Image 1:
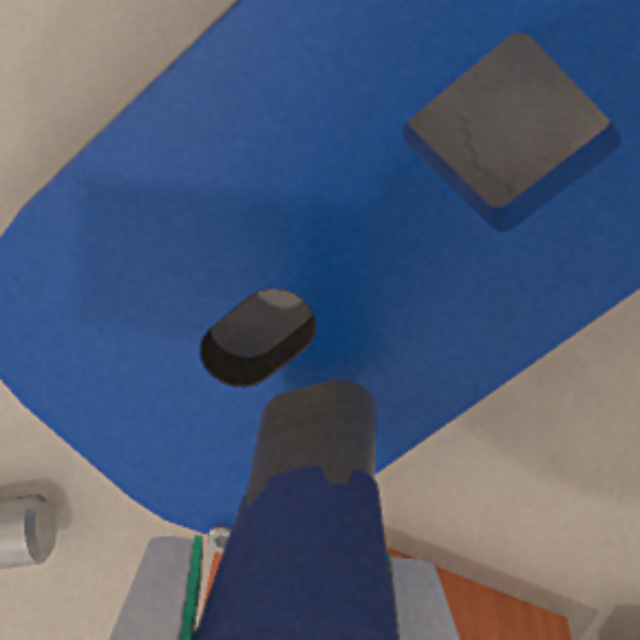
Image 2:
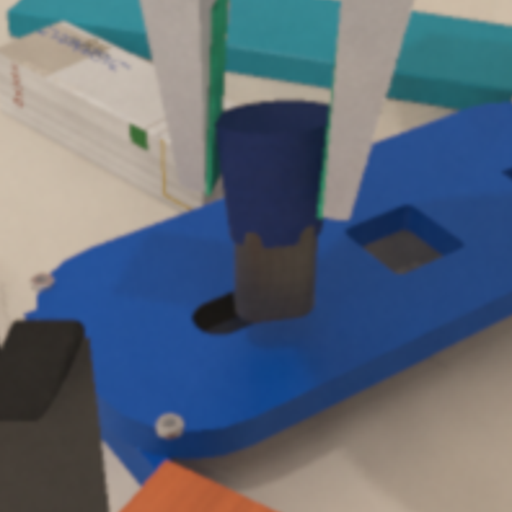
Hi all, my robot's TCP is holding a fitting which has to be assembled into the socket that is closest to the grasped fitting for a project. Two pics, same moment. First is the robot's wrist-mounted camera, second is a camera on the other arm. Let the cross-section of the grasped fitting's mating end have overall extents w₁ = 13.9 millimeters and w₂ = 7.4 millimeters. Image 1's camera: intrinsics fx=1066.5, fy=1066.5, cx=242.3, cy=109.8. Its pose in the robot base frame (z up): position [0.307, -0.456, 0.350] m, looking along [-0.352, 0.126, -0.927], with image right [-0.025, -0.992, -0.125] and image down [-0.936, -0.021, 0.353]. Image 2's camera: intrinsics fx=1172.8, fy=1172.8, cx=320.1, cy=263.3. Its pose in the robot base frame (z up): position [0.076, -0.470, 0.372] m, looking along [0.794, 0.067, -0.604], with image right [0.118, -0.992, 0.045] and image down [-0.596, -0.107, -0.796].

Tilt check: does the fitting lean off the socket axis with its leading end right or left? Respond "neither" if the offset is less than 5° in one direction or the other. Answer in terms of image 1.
neither
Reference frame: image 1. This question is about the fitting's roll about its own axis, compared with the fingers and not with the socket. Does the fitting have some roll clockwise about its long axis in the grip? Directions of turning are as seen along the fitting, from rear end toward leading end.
No
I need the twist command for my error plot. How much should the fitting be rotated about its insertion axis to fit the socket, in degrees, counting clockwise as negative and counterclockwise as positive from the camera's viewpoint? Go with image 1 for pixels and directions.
24.1°
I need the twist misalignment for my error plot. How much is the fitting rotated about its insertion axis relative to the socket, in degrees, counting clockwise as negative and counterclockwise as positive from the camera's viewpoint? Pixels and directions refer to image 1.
-24.1°
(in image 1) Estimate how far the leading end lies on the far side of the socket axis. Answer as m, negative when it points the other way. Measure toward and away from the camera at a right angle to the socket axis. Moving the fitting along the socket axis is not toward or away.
0.0043
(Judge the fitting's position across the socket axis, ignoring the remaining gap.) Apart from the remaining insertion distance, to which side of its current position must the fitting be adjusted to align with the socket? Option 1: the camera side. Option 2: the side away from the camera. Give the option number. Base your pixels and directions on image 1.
1
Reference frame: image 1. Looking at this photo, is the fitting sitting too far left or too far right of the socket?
It's sitting too far right.
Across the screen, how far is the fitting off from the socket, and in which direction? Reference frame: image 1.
8.5 mm to the right
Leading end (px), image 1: [318, 411]
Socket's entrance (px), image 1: [257, 339]
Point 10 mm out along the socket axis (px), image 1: [247, 388]
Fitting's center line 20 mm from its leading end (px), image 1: [304, 530]
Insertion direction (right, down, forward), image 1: [0.13, -0.35, 0.93]
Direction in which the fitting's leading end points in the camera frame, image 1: [0.14, -0.33, 0.93]
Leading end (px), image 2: [274, 307]
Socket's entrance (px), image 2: [234, 310]
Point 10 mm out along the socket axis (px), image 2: [235, 265]
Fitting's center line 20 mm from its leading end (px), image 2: [276, 209]
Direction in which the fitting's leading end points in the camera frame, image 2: [-0.04, 0.81, 0.59]
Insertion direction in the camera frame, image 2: [-0.04, 0.80, 0.60]
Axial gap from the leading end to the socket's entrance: 0.0062 m
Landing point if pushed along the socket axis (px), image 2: [274, 335]
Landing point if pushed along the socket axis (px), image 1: [321, 380]
